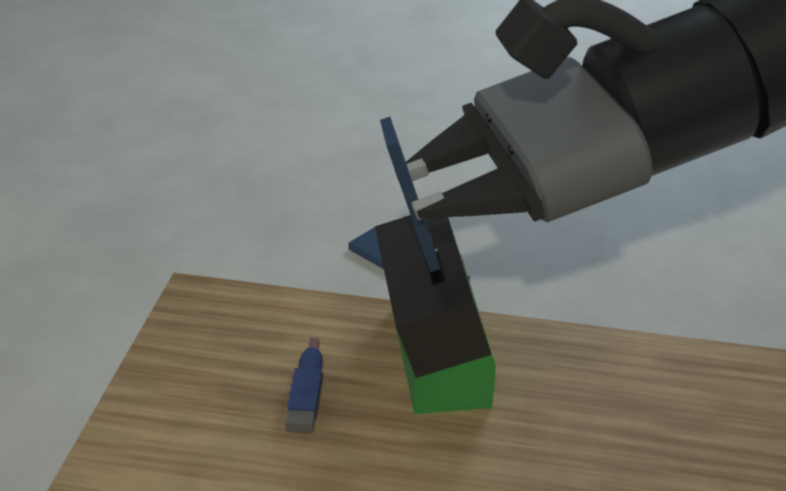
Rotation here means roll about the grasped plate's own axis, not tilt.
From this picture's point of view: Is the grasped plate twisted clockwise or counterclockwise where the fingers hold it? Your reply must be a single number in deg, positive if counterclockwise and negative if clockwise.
-7

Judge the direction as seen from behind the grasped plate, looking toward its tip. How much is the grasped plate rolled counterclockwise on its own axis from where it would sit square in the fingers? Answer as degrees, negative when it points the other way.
-7

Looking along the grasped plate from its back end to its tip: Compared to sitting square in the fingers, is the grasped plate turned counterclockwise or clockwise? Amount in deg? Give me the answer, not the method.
7° clockwise

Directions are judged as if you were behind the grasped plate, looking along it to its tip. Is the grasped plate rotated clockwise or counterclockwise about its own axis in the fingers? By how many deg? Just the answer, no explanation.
7° clockwise
